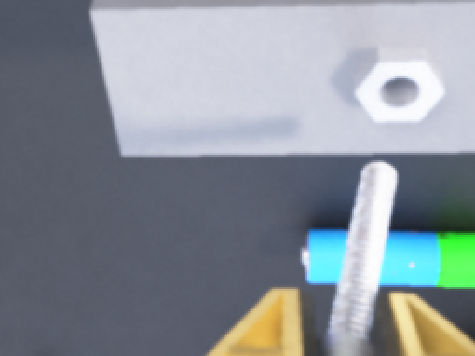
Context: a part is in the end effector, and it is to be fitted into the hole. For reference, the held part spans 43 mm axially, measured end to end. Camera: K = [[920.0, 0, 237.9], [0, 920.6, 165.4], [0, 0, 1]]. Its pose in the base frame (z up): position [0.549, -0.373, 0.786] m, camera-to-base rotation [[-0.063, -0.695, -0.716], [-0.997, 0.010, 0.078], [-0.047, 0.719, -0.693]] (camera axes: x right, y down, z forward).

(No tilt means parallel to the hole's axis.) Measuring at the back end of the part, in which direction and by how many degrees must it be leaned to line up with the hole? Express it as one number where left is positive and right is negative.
-11°
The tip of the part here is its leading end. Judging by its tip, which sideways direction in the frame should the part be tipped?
Left
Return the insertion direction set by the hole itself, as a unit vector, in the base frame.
[0.00, 0.00, -1.00]
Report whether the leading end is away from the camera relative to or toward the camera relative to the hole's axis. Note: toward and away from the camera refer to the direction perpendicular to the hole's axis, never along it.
Away
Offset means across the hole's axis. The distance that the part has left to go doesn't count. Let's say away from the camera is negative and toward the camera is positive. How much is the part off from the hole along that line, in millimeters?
-9 mm
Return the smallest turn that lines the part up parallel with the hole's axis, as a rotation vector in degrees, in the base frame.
[11, -1, 0]
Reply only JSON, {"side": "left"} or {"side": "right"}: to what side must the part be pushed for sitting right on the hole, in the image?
{"side": "right"}
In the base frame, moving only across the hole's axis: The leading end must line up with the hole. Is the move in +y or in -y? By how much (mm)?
-y, 4 mm
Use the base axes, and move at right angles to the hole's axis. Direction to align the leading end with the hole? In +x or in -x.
+x
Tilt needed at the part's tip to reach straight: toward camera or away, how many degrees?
Toward, 2°
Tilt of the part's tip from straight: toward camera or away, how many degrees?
Away, 2°
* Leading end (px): (379, 173)
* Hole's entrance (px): (399, 92)
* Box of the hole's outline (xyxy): [377, 76, 421, 108]
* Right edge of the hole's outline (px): (421, 90)
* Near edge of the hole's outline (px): (398, 76)
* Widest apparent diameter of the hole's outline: 44 px
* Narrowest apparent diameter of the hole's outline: 32 px
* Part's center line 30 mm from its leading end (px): (352, 313)
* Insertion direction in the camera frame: [0.05, -0.72, 0.69]
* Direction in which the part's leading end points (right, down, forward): [0.24, -0.70, 0.68]
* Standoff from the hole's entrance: 10 mm
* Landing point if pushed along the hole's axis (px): (376, 132)
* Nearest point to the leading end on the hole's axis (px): (404, 133)
